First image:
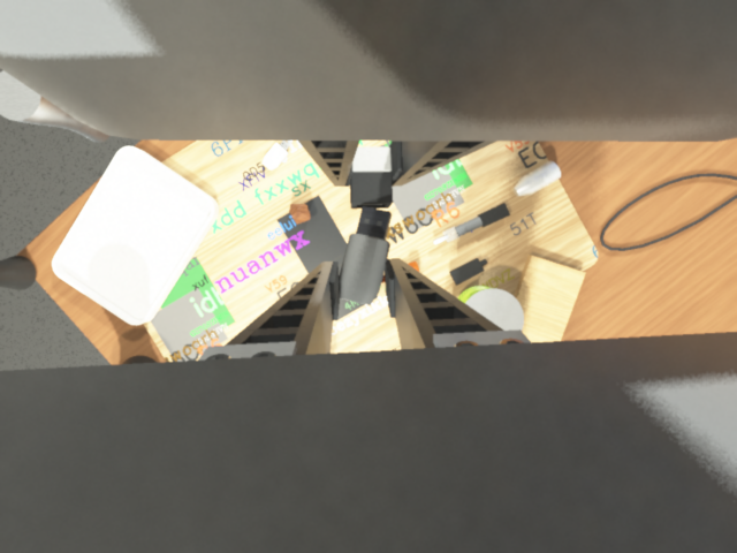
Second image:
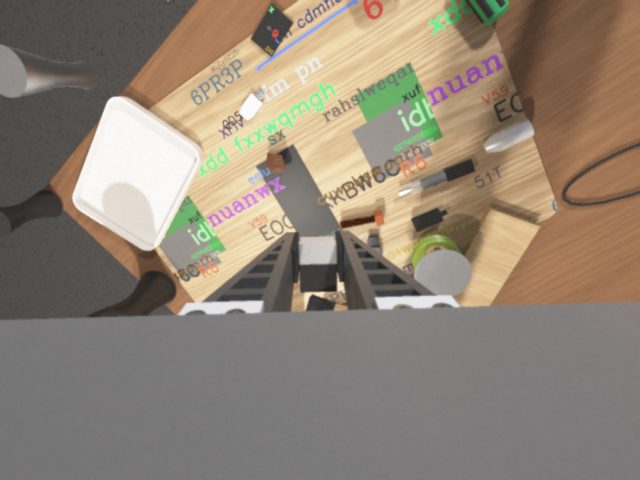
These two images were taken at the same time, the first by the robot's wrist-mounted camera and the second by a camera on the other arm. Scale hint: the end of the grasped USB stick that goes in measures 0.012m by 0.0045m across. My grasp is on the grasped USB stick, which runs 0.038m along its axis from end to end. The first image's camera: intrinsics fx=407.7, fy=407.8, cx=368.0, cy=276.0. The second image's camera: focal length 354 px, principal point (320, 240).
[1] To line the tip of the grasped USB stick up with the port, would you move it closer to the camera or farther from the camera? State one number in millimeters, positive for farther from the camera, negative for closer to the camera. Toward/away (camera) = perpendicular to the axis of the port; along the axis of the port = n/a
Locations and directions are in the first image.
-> 5
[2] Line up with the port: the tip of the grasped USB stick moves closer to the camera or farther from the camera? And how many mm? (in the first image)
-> Farther, 5 mm
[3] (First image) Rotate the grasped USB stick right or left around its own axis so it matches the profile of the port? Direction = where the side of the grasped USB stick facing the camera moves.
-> Right
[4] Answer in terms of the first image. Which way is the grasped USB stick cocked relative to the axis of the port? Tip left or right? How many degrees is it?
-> Right, 16 degrees
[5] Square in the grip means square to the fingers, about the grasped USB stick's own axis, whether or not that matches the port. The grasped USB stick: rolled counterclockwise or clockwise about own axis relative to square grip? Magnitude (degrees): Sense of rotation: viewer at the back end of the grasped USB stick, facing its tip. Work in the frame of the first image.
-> Counterclockwise, 12 degrees
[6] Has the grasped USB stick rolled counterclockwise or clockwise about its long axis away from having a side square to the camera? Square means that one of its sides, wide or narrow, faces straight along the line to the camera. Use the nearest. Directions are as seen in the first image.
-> Counterclockwise
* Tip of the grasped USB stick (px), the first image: (377, 210)
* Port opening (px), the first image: (371, 206)
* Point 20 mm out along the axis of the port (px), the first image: (373, 253)
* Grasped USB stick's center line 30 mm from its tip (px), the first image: (359, 281)
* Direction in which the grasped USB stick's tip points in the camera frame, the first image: [0.24, -0.97, 0.09]
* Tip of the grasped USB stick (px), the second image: (322, 299)
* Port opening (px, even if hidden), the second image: (318, 288)
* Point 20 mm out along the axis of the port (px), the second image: (319, 327)
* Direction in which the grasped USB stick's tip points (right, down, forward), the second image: [0.25, -0.94, -0.24]
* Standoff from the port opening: 3 mm
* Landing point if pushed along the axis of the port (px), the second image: (322, 293)
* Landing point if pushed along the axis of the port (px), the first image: (377, 202)
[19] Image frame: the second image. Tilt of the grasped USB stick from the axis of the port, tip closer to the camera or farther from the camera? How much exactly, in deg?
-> 0 degrees
